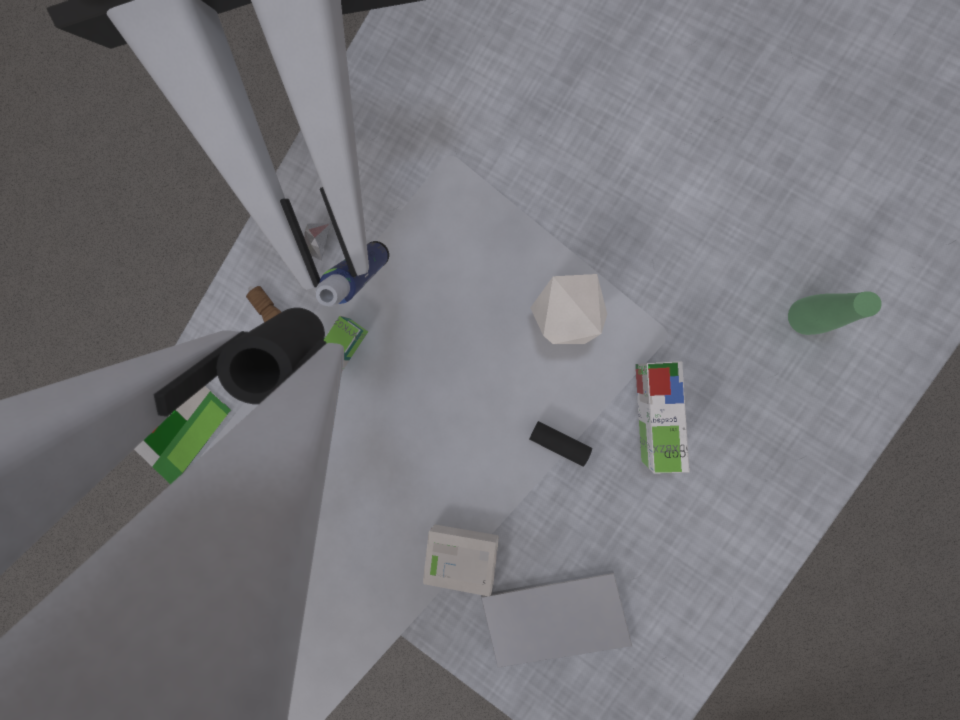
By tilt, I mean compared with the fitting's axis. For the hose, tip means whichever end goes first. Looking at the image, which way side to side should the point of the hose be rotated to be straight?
Right

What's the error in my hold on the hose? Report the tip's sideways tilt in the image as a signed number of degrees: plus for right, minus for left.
-7°

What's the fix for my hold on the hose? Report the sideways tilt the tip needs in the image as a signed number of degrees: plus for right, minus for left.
7°

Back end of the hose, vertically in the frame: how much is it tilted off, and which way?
6°, up

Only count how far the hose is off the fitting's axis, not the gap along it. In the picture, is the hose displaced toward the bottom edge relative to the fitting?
Yes
